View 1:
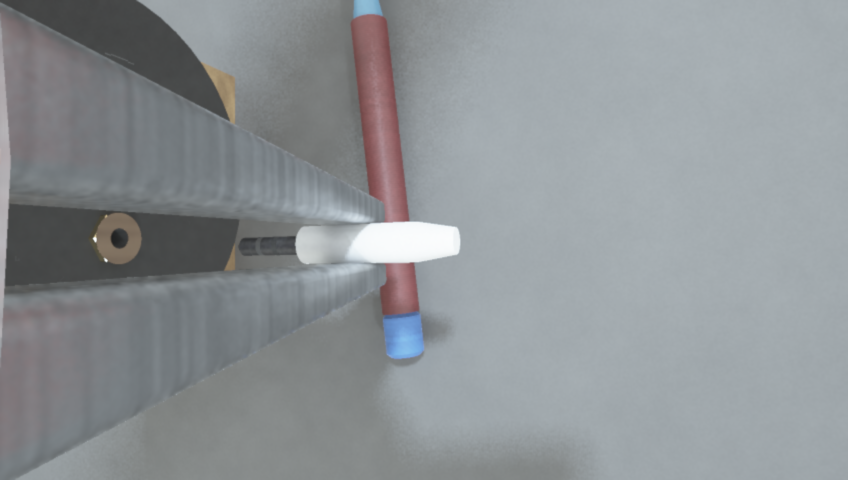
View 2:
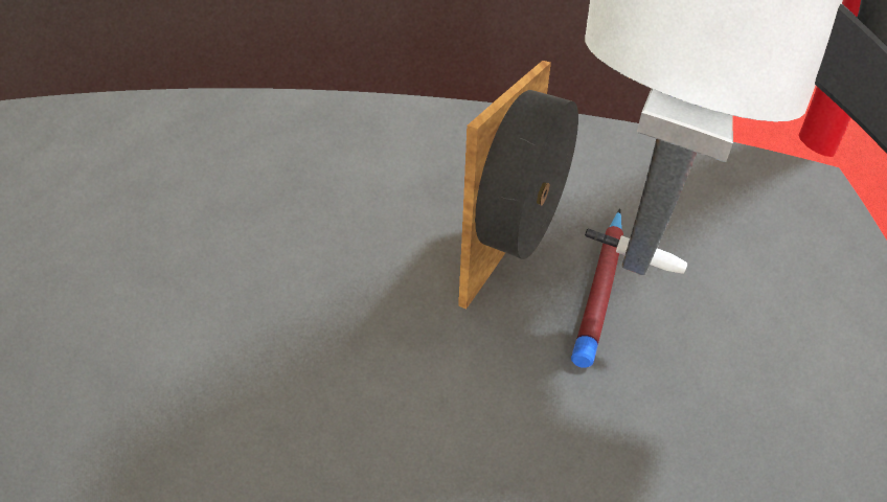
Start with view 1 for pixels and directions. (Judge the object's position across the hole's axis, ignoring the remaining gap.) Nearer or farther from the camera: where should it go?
nearer

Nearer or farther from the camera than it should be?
farther

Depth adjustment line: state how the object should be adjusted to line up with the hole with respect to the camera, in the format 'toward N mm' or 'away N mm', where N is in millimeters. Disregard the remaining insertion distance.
toward 9.8 mm

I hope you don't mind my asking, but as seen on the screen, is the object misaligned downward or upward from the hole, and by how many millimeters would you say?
Downward, 1.8 mm

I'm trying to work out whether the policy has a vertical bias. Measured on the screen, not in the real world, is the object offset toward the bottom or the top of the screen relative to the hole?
Bottom

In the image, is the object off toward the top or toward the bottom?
Bottom
